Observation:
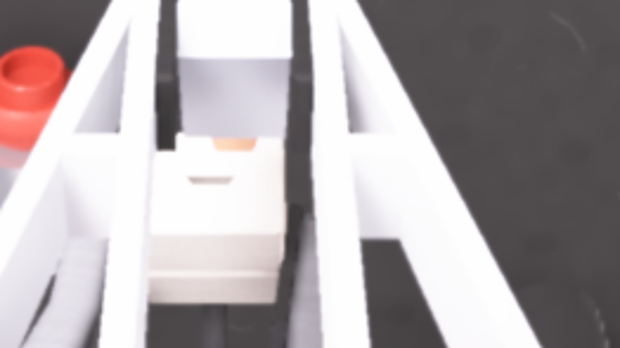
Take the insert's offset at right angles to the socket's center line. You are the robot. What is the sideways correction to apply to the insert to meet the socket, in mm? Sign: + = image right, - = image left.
-3.1 mm
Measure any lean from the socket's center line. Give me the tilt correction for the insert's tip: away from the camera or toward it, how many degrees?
Toward the camera, 3°
